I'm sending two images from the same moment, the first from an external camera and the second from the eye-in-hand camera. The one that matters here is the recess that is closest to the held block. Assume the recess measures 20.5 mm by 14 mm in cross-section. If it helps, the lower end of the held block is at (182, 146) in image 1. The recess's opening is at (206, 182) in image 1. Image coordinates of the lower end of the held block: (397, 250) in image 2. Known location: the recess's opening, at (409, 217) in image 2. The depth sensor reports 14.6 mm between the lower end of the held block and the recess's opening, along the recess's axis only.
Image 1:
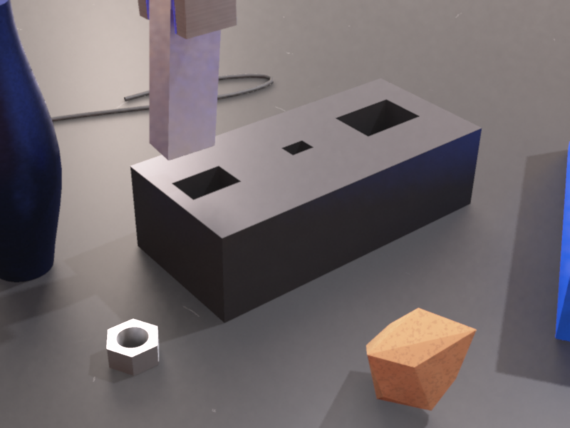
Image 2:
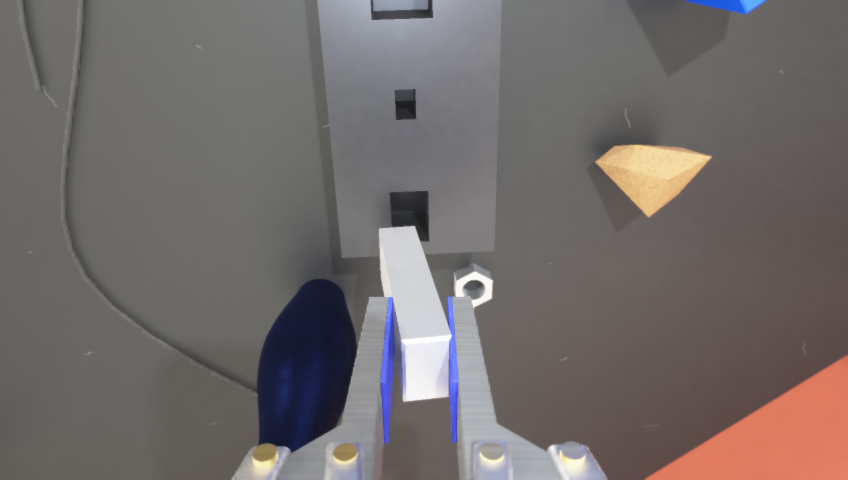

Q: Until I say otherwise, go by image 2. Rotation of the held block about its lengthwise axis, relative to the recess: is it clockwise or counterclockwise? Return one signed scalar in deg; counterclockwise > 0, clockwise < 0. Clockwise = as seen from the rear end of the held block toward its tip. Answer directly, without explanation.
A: -1
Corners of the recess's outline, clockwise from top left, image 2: (389, 192), (428, 190), (429, 241), (392, 242)
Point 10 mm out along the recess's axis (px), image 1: (205, 157)

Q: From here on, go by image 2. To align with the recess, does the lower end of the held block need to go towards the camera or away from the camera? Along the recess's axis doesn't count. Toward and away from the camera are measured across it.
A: Towards

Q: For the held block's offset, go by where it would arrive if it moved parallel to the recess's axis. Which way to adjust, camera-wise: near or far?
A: Near.
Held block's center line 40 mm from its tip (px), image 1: (184, 41)
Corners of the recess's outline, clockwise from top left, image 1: (171, 183), (218, 165), (241, 181), (193, 200)

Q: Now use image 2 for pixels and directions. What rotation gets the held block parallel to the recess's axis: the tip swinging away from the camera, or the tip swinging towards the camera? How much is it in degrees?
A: Towards, 1 deg
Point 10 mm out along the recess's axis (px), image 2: (410, 228)

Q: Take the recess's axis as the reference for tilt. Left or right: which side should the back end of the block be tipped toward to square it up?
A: Left

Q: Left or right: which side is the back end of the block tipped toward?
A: Right
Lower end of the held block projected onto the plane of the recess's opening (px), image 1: (184, 182)
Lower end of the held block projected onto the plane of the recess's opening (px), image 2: (397, 233)
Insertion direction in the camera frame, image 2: [-0.05, -0.44, 0.90]
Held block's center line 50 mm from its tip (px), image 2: (416, 328)

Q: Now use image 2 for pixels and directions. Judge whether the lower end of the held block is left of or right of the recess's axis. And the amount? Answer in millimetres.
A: Left, 5 mm

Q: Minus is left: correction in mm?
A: 5 mm

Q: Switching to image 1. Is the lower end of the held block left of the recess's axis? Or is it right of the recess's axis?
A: Left

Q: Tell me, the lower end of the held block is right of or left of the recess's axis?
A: Left
